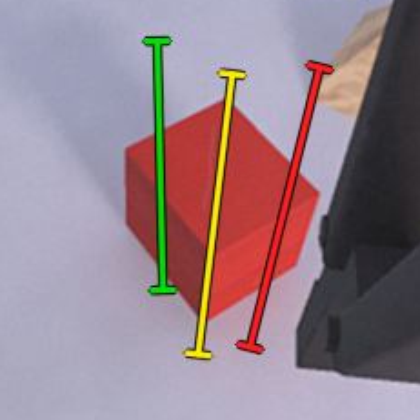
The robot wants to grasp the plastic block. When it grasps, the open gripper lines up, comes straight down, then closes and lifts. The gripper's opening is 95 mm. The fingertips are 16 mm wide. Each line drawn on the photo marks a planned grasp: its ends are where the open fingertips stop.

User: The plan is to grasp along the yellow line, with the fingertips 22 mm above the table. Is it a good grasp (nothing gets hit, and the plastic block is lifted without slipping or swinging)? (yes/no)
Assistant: yes
